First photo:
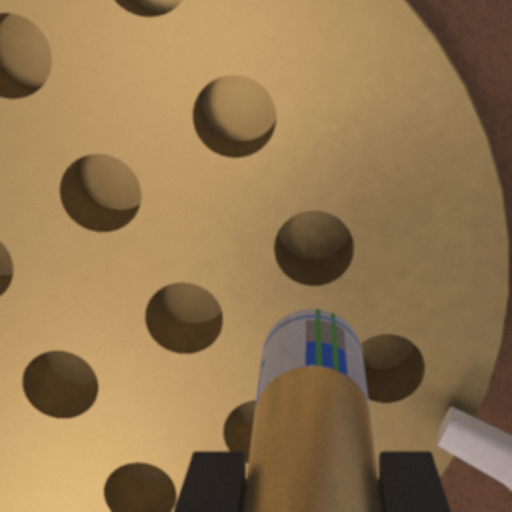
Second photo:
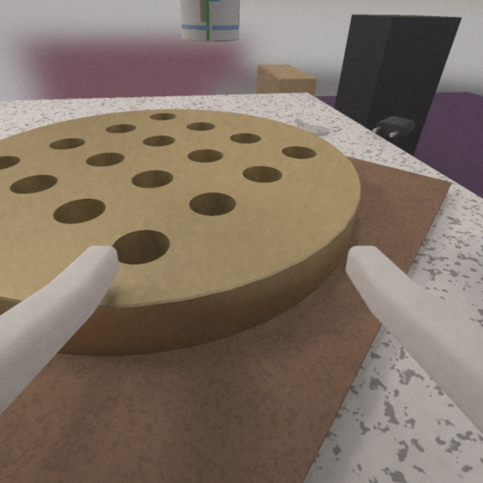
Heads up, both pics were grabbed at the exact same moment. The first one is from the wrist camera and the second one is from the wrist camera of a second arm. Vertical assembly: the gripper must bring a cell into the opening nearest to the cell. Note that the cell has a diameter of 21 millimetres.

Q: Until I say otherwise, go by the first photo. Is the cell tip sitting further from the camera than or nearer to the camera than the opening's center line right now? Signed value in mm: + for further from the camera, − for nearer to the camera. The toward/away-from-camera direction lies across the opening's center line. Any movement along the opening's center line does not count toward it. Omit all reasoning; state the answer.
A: -1
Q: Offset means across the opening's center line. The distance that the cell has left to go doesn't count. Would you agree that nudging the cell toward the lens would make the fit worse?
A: Yes
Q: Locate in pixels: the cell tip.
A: x=312, y=354
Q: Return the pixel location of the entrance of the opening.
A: x=314, y=248
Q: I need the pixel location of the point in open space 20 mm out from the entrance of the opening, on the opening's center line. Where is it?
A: x=314, y=274
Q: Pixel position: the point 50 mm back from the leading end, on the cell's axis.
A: x=312, y=502
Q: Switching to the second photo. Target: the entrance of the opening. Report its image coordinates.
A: x=212, y=203
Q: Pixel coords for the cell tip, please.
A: x=210, y=39
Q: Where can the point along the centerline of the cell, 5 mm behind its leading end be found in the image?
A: x=210, y=23
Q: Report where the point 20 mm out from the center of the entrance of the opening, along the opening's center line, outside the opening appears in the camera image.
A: x=211, y=165
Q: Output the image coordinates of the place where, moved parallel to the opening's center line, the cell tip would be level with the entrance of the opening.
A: x=214, y=202
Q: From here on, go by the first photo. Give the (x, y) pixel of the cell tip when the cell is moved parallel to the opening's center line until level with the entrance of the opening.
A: x=312, y=244
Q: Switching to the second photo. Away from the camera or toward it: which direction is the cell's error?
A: Away from the camera.
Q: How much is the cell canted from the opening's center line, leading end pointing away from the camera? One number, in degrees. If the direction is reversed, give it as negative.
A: 0.0
